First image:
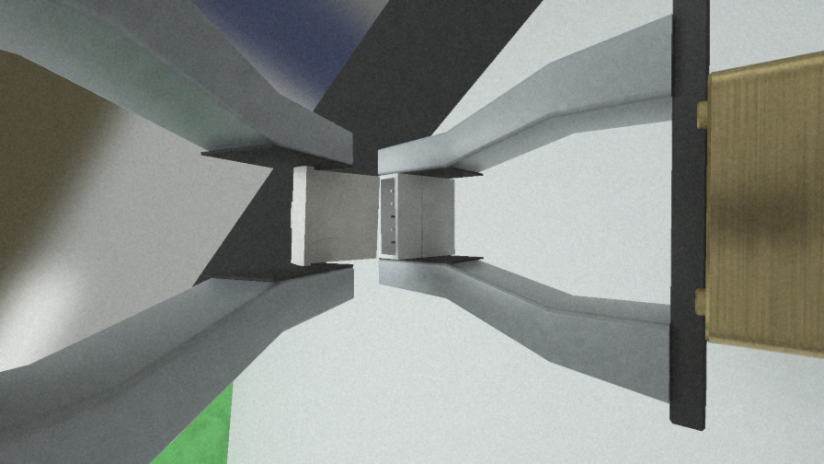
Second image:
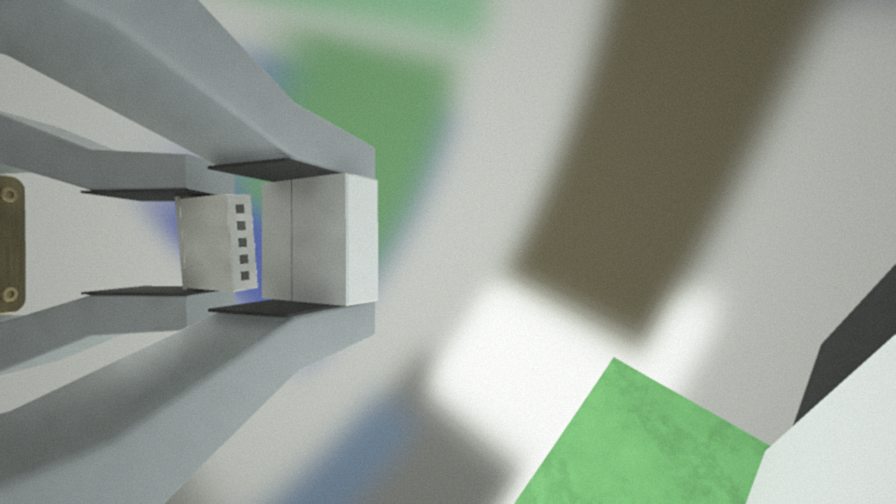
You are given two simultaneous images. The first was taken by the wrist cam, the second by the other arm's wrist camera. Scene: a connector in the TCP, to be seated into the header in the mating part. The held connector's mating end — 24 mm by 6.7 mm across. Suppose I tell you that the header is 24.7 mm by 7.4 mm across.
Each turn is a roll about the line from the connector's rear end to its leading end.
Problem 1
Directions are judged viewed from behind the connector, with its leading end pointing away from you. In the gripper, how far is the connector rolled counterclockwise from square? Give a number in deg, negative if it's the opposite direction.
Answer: -4.7
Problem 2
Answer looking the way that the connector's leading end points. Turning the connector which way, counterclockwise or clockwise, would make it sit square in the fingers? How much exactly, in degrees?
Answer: Counterclockwise, 4.7 deg
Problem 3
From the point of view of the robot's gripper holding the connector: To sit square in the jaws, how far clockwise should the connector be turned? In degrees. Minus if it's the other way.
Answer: -4.7
